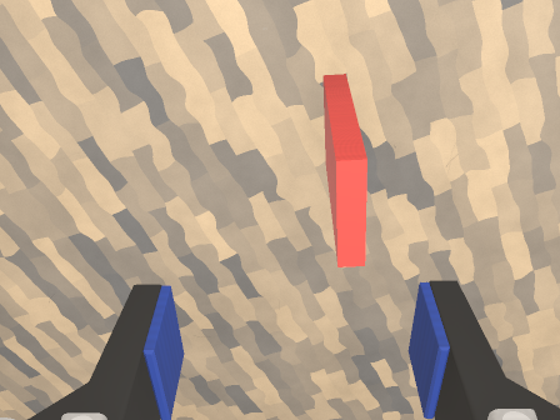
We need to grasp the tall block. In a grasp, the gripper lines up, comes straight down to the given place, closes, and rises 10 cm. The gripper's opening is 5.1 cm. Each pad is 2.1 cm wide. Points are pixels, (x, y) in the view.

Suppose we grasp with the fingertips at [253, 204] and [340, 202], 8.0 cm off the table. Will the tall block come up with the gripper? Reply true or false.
false
